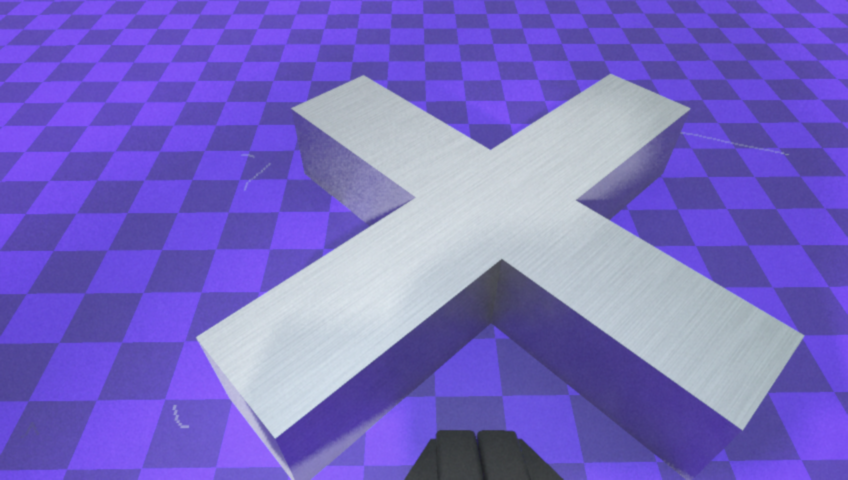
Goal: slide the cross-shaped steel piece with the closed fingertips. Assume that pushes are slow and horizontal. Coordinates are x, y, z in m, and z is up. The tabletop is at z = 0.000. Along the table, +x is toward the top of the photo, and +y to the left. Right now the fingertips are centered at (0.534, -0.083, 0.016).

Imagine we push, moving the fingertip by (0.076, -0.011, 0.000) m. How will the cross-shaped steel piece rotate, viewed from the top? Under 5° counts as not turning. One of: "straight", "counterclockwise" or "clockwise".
straight

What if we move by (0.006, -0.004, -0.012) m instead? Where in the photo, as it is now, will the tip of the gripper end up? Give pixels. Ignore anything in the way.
(488, 444)

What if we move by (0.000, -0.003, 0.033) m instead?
(512, 360)

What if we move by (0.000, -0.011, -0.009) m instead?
(526, 470)

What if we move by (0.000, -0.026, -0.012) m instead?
(598, 475)

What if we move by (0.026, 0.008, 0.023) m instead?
(433, 265)

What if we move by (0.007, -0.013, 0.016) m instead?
(552, 376)
